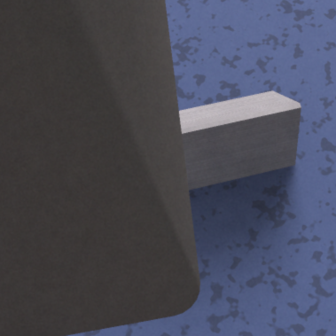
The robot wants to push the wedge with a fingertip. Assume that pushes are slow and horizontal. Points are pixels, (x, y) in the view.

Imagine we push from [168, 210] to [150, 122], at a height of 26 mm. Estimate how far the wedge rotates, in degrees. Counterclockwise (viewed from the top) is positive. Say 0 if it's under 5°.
-44

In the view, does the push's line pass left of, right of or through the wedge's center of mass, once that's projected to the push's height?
Left of it

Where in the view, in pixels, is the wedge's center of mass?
[223, 134]
